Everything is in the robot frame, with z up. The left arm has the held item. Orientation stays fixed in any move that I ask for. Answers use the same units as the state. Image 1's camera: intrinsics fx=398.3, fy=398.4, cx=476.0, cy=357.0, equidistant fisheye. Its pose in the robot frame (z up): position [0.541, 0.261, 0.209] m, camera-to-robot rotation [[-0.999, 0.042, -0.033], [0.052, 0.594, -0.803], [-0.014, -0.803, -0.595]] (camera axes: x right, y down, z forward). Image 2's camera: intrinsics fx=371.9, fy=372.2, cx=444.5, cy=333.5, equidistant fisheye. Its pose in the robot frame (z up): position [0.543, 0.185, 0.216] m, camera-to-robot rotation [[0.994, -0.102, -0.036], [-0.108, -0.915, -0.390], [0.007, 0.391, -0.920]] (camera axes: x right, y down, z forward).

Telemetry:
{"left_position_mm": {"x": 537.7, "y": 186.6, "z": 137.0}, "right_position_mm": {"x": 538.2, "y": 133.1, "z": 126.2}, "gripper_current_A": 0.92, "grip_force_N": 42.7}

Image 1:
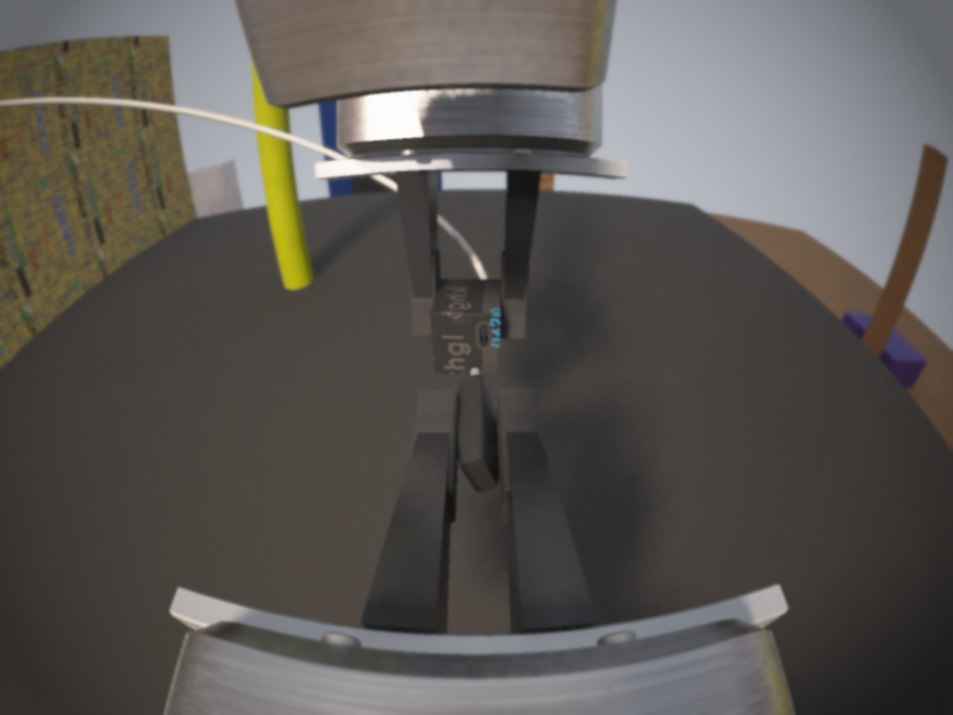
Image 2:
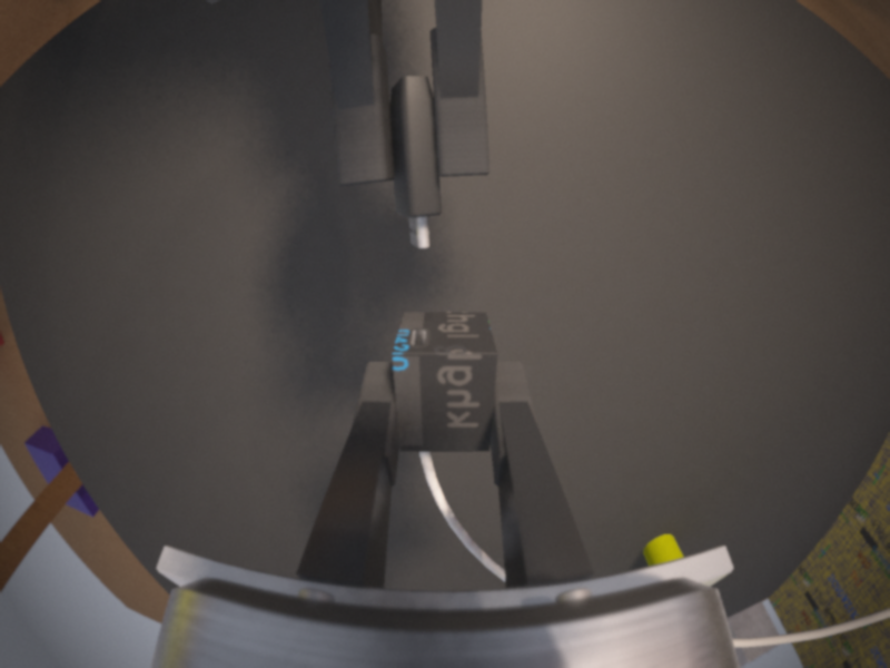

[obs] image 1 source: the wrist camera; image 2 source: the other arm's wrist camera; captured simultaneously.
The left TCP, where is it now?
{"x": 537.7, "y": 186.6, "z": 137.0}

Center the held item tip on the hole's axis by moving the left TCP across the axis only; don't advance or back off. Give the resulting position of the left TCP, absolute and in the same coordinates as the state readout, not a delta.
{"x": 537.0, "y": 186.6, "z": 138.3}

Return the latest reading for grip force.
42.7 N

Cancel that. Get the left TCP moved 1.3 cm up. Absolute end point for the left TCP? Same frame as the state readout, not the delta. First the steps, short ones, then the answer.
Now at {"x": 537.7, "y": 186.6, "z": 137.0}
Move by {"x": 0.0, "y": 0.0, "z": 13.0}
x: 537.7 + 0.0 = 537.7
y: 186.6 + 0.0 = 186.6
z: 137.0 + 13.0 = 150.0
Answer: {"x": 537.7, "y": 186.6, "z": 150.0}
